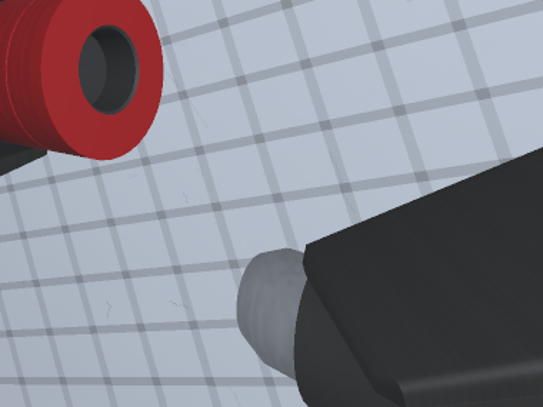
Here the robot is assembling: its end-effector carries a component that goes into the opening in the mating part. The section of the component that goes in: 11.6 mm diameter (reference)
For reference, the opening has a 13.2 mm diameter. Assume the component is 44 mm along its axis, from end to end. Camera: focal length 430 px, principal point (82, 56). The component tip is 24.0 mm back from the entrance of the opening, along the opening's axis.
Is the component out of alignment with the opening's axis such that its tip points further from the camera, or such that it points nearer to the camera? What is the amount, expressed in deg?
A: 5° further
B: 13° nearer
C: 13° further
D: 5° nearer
A
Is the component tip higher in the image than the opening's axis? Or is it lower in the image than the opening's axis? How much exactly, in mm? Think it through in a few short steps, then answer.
Tip at (259, 295), opening at (111, 69)
Gap along the axis ≈ 24.0 mm
Pushed straight in, it lands at (101, 237)
Its miss has a component of 166.9 px toward the bottom of the picture
Scale that way ≈ 6.65 px/mm
Offset = 166.9 / 6.65 = 25.1 mm
Answer: Lower, 25.1 mm
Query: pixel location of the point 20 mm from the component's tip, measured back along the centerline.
(514, 404)
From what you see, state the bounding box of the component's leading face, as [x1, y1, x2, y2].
[236, 252, 278, 340]
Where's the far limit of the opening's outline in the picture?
(137, 79)
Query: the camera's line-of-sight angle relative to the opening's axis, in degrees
48°
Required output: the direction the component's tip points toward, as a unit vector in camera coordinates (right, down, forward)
[-0.63, 0.03, 0.77]
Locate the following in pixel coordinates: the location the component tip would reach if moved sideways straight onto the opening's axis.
(263, 67)
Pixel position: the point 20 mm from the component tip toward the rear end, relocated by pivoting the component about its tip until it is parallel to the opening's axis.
(516, 391)
